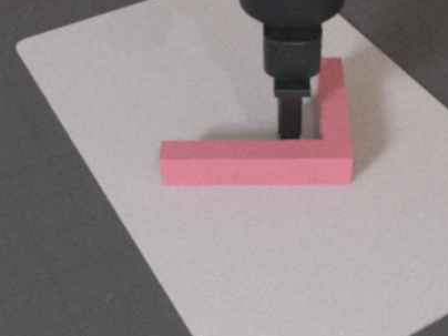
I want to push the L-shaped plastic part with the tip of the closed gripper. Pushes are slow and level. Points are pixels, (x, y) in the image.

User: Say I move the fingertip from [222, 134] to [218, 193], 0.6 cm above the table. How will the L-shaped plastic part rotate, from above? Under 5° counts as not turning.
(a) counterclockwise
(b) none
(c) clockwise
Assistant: a
